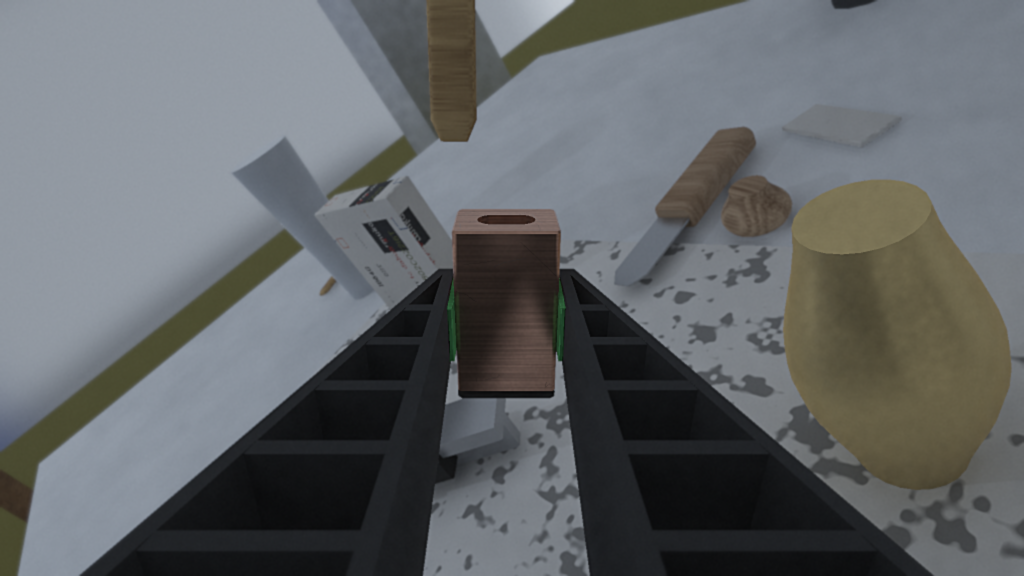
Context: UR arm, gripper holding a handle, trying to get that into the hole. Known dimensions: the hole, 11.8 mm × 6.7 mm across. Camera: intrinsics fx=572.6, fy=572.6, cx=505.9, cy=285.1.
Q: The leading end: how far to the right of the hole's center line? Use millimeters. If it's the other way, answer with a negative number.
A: -10
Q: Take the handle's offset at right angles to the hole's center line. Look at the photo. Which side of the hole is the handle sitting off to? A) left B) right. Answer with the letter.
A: A
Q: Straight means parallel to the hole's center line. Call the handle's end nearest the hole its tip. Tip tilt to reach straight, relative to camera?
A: 5.2° away from the camera.
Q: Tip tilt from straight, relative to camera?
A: 5.2° toward the camera.
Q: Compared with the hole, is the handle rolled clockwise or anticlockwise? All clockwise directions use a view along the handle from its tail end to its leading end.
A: clockwise
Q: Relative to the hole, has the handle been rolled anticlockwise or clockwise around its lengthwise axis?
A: clockwise
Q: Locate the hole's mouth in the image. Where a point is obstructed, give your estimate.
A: (506, 219)
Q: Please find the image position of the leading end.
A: (454, 141)
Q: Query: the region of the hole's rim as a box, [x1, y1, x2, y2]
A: [477, 214, 535, 224]
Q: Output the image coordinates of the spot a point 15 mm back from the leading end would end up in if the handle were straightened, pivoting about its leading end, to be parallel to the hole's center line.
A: (451, 57)
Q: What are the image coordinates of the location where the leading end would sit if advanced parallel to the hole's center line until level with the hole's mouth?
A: (457, 219)
